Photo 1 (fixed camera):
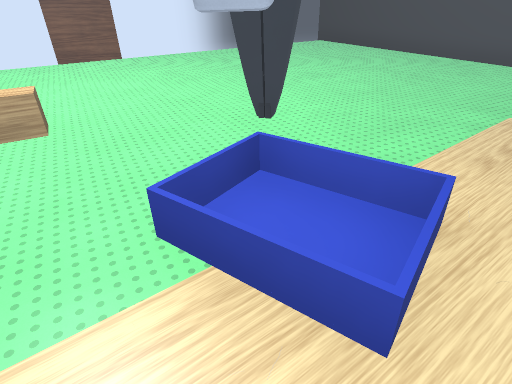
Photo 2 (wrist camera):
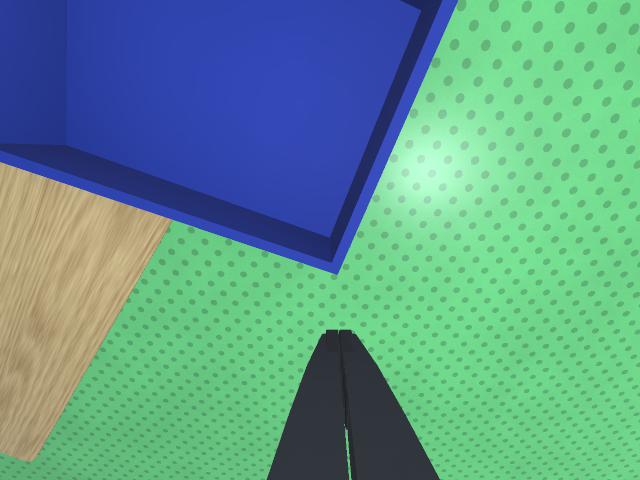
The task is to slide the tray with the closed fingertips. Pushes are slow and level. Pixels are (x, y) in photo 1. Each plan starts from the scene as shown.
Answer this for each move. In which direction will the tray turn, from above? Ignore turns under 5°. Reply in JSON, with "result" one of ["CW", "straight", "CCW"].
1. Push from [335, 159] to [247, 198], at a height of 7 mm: {"result": "CCW"}
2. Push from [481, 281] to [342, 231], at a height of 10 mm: {"result": "straight"}
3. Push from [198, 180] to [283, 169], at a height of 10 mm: {"result": "CW"}
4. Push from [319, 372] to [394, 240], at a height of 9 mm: {"result": "CCW"}
